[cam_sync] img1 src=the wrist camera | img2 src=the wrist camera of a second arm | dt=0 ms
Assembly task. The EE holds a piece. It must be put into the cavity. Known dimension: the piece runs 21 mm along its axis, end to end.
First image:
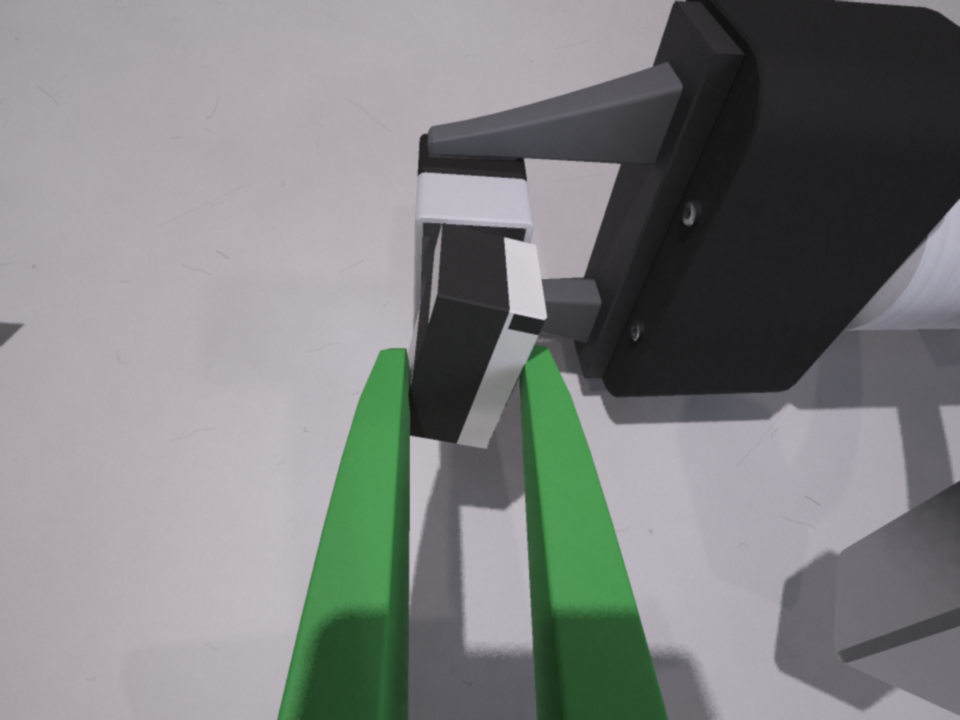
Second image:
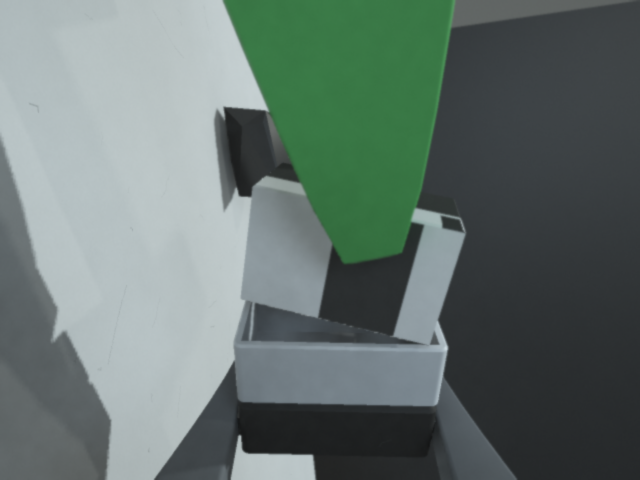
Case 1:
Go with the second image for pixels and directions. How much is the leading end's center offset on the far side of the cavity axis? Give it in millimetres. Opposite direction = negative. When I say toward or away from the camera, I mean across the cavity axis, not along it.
0.3
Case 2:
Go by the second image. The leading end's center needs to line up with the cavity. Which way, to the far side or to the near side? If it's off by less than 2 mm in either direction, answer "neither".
neither
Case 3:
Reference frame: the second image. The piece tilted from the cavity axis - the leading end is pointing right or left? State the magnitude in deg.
8.2 deg left
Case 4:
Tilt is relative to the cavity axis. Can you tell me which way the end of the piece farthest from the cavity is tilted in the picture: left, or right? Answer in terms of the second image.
Right
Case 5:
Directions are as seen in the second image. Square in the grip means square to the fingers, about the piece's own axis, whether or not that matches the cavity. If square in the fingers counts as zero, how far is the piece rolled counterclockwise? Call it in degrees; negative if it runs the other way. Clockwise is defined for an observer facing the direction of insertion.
-15.6
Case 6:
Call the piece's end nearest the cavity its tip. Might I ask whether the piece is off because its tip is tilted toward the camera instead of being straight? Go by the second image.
Yes
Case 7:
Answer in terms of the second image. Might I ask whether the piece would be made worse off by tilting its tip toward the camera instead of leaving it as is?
Yes
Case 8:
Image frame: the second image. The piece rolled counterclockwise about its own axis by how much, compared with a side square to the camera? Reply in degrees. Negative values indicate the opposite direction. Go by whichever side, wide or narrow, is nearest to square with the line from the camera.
-2.0
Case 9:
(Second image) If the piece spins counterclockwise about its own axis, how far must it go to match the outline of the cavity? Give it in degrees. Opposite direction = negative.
10.1
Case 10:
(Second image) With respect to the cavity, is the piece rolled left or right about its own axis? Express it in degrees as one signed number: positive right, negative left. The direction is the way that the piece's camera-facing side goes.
-10.1
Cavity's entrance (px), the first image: [467, 294]
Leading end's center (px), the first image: [465, 305]
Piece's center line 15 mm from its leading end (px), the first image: [465, 356]
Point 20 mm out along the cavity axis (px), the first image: [469, 374]
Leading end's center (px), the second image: [339, 298]
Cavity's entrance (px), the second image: [338, 312]
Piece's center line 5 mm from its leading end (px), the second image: [344, 275]
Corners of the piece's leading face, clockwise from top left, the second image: [268, 260], [425, 297], [428, 346], [240, 300]
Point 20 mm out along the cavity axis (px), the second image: [343, 216]
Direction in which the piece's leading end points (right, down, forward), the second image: [-0.16, 0.90, 0.40]
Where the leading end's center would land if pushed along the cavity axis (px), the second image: [338, 311]
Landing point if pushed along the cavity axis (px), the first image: [465, 294]
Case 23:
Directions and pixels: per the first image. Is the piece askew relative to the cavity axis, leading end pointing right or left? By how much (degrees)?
1.3 deg right
